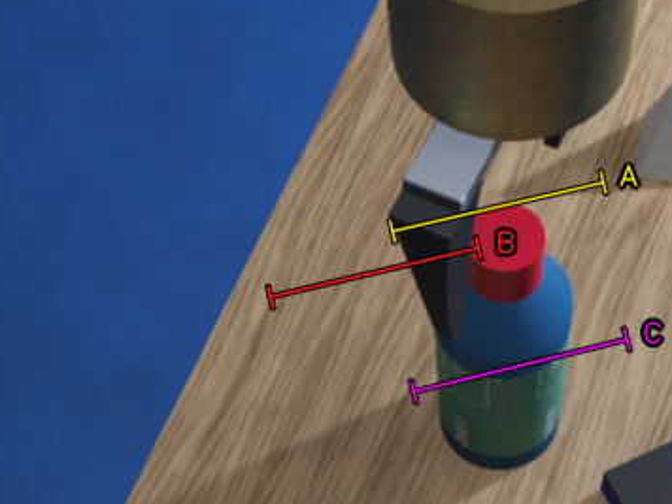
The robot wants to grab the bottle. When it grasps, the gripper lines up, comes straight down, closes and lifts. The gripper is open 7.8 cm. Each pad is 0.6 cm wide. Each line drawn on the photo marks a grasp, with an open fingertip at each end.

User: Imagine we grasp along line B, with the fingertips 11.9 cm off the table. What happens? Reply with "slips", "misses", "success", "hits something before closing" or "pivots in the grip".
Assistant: hits something before closing
